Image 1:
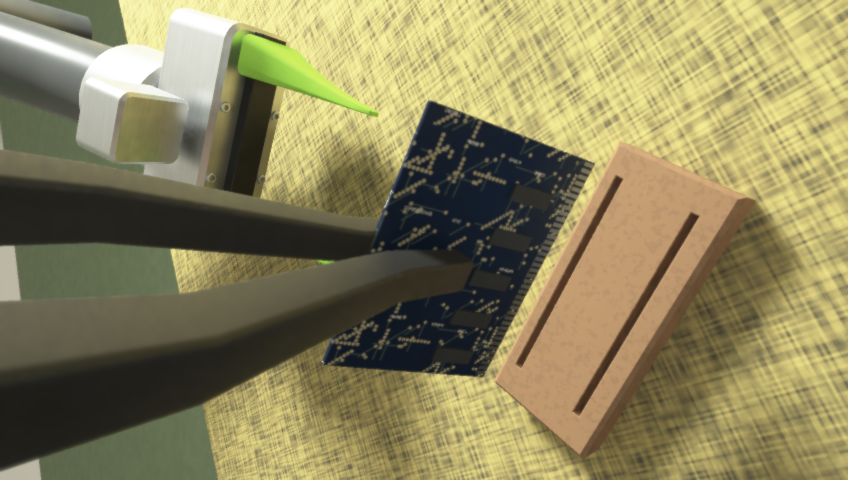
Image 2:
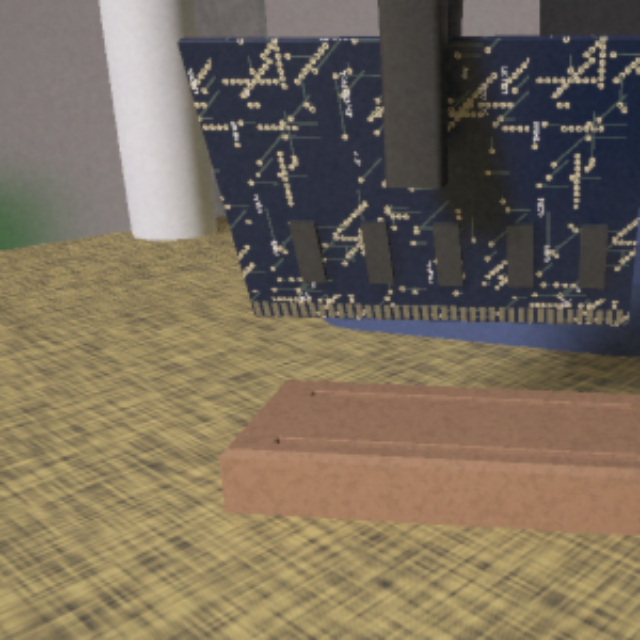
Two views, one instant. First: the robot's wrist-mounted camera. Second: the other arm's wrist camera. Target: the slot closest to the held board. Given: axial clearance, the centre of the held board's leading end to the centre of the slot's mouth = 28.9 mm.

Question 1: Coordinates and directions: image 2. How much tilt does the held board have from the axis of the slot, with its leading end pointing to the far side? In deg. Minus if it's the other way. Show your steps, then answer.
If it were straight, the held board would be seen about 72° from end-on
It's seen about 53° from end-on
Its tail end leans 72 - 53 = 19° to the near side, so its leading end points to the far side
So: +19
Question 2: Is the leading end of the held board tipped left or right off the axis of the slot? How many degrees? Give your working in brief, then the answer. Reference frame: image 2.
Leading end at (438, 319)
20 mm back along its center line: (430, 237)
If it were straight, that would be at (436, 224)
The difference has a component of 6.3 px left
At about 5.06 px/mm, that's 6.3 / 5.06 = 1.2 mm
Its tail end leans asin(1.2 / 20) = 3° that way, so its leading end points right
So: 3° right
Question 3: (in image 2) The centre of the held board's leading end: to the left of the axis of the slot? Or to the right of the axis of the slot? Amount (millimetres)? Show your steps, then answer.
Leading end at (438, 319), slot at (454, 448)
Gap along the axis ≈ 28.9 mm
Pushed straight in, it lands at (440, 442)
Its miss has a component of 13.9 px left
Scale that way ≈ 4.52 px/mm
Offset = 13.9 / 4.52 = 3.1 mm
So: 3.1 mm left
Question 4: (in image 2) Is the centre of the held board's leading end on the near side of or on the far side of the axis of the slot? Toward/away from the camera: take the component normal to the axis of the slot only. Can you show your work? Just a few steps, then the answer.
Image 2: leading end at (438, 319), slot at (454, 448)
Image 1: leading end at (534, 276), slot at (565, 278)
Let g be the gap along the axis, d the offset away from image 2's camera, and s the offset to the right in image 2
s ≈ -3.1 mm
In image 2 it looks 27.1 mm out along the axis: 0.89 g + 0.45 d = 27.1
In image 1 it looks 9.5 mm out along the axis: 0.45 g - 0.78 d + 0.43 s = 9.5
Solving: g = 29.0 mm, d = 2.8 mm
So: Far side
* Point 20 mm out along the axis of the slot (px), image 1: (537, 280)
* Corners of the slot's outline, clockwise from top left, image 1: (615, 178), (621, 181), (521, 367), (516, 362)
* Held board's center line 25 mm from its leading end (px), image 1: (471, 263)
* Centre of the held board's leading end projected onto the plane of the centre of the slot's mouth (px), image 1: (575, 273)
